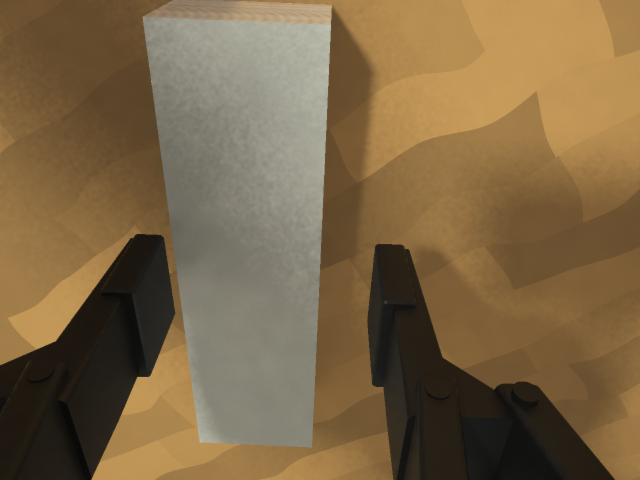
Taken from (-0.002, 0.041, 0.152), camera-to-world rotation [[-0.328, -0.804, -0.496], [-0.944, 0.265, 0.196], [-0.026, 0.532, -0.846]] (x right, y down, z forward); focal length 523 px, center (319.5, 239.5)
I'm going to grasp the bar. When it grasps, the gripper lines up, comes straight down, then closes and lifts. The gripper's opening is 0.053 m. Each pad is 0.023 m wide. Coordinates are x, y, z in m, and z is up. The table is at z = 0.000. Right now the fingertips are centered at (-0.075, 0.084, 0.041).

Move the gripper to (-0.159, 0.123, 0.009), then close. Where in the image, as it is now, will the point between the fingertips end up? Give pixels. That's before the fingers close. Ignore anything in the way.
(266, 414)

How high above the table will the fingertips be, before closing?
0.009 m

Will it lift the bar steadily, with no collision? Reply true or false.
true
